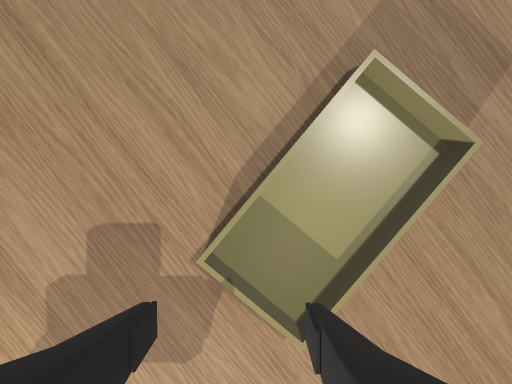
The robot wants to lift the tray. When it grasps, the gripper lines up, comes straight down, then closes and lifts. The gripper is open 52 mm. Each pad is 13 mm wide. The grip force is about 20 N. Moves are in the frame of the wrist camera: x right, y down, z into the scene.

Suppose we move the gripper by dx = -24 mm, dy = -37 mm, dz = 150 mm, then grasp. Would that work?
No

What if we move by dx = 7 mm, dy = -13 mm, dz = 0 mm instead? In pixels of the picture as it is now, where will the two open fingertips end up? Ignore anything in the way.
(178, 282) and (325, 283)

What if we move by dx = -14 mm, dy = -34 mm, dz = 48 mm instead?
(154, 213) and (263, 214)

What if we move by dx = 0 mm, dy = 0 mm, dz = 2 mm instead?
(158, 317) and (304, 318)

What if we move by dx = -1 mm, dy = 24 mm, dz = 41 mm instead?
(178, 341) and (291, 342)

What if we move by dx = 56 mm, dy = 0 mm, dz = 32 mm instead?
(303, 294) and (423, 295)

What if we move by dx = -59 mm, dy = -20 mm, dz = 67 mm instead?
(78, 239) and (177, 240)

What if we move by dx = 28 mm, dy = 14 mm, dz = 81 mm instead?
(243, 296) and (335, 297)

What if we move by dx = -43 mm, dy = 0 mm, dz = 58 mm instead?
(101, 280) and (204, 281)
